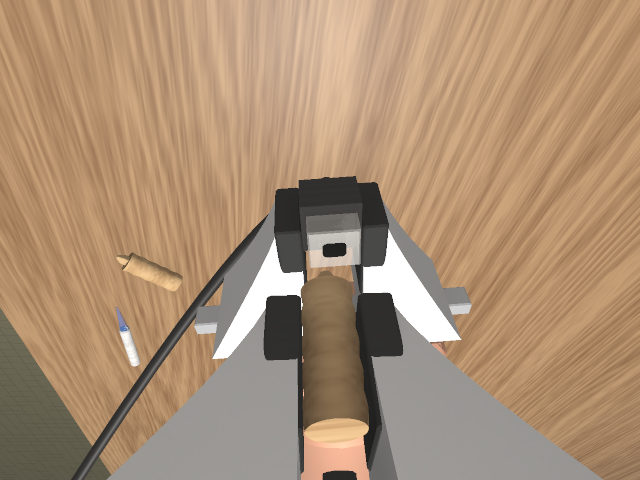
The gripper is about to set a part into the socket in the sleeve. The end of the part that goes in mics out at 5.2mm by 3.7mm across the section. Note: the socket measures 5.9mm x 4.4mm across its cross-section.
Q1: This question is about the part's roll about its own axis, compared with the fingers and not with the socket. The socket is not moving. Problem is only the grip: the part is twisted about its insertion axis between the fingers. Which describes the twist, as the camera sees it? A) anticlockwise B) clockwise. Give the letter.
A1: A

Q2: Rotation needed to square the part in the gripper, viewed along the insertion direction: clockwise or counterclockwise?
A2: Clockwise

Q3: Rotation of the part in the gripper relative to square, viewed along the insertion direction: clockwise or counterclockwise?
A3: Counterclockwise

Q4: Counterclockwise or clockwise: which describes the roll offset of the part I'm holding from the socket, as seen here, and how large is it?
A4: Counterclockwise, 6°.

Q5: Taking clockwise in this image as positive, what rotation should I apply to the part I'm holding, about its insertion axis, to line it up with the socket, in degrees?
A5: +6°

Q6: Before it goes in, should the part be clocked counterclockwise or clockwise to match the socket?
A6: clockwise

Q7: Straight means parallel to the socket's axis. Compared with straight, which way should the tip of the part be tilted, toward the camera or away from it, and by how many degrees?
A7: Away from the camera, 3°

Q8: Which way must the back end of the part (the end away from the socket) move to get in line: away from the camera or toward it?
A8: Toward it

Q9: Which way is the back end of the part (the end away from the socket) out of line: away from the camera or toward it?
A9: Away from the camera

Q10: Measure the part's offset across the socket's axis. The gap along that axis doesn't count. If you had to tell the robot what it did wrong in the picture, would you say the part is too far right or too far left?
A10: I'd say it's too far left.

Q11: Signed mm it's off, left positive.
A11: 2.9 mm

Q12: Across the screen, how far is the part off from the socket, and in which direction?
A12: 2.9 mm to the left

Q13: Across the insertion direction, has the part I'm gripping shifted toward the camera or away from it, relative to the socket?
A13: It has shifted away from the camera.

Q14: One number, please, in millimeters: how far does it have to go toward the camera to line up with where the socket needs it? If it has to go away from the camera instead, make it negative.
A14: +4.8 mm
